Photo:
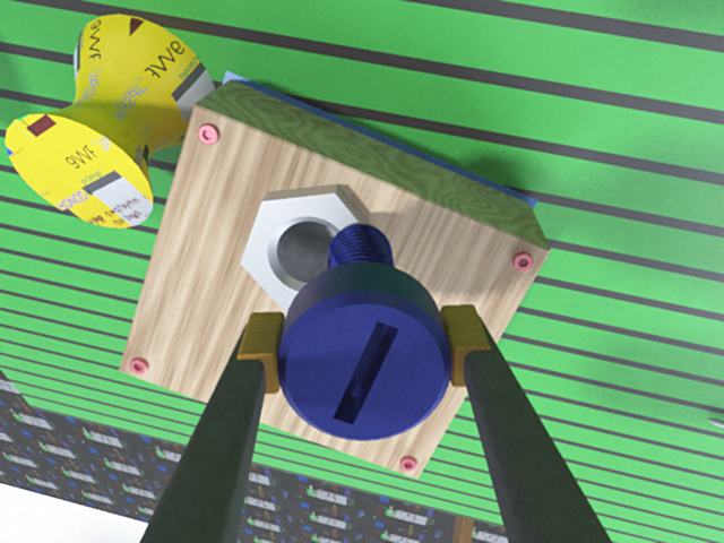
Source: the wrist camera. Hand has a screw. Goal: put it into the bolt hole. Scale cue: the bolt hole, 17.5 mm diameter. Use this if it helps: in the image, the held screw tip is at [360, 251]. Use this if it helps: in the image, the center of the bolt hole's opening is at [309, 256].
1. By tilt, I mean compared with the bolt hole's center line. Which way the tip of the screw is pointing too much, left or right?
It points too much to the left.
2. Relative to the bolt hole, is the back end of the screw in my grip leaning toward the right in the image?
Yes
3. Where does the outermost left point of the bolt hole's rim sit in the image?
[275, 247]
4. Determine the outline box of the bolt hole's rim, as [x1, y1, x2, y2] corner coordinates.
[275, 223, 343, 286]
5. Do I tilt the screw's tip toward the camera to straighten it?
Yes.
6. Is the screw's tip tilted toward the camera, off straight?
No.
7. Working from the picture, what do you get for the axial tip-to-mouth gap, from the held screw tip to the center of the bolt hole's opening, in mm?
1
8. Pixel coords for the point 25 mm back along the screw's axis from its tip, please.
[361, 295]
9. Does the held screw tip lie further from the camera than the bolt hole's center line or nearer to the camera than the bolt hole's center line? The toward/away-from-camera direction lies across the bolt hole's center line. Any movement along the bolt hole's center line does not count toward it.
Nearer
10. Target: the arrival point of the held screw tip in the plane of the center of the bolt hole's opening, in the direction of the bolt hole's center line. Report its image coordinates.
[360, 250]
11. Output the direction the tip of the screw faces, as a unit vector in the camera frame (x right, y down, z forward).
[-0.02, -0.40, 0.92]
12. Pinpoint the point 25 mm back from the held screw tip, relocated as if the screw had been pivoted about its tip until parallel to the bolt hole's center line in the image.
[352, 298]
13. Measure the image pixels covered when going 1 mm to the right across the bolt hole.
4.0
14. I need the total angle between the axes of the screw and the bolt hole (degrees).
5
